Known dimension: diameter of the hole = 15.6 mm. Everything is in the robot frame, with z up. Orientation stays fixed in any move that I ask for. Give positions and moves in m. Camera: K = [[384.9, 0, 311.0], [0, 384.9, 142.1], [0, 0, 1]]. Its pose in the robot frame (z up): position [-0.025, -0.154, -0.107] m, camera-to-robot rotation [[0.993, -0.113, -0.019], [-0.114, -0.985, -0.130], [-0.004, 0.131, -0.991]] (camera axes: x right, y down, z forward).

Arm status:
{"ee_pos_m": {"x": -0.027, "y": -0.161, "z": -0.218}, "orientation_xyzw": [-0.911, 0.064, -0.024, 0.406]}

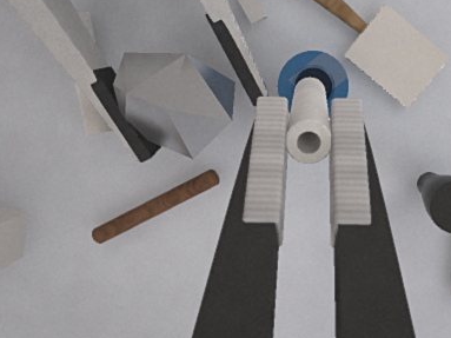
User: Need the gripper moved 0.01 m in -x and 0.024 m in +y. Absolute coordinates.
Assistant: {"x": -0.037, "y": -0.137, "z": -0.218}
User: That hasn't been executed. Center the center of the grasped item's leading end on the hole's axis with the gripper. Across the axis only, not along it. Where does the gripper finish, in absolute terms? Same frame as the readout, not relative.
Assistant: {"x": -0.025, "y": -0.159, "z": -0.218}
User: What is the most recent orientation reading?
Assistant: [-0.911, 0.064, -0.024, 0.406]
